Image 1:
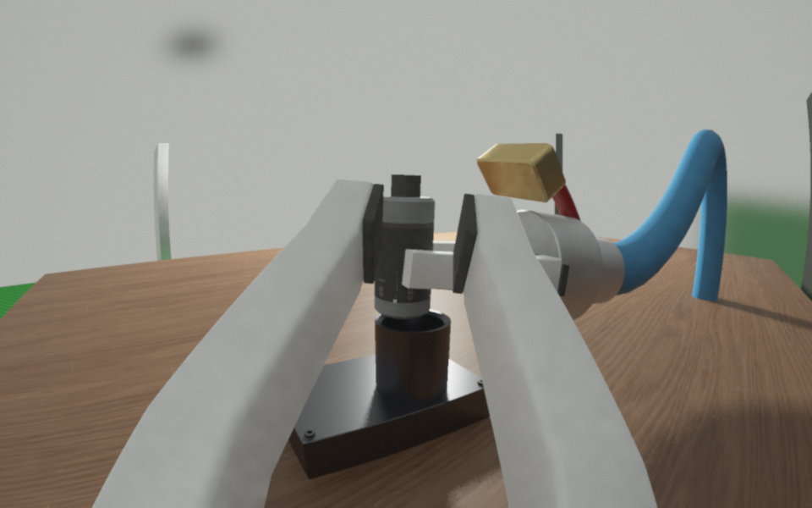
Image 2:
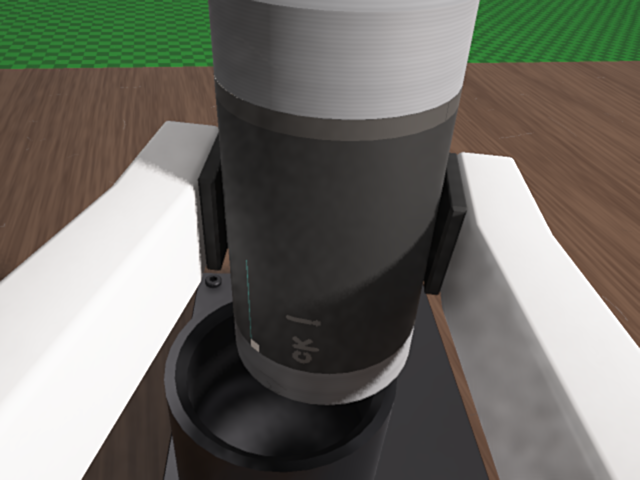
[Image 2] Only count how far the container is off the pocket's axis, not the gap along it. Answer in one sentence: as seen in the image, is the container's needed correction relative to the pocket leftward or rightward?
Its needed correction is leftward.
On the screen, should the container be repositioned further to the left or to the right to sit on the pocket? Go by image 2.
It should be repositioned further to the left.
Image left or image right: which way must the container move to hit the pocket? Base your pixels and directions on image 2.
Image left
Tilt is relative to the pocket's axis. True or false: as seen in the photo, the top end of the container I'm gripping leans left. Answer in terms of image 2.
True
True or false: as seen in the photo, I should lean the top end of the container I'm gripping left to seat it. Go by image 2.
False
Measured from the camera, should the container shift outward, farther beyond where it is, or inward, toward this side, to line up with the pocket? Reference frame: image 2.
Inward
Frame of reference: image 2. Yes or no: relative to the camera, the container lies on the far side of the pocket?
Yes
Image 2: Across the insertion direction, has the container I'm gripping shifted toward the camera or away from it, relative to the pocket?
It has shifted away from the camera.
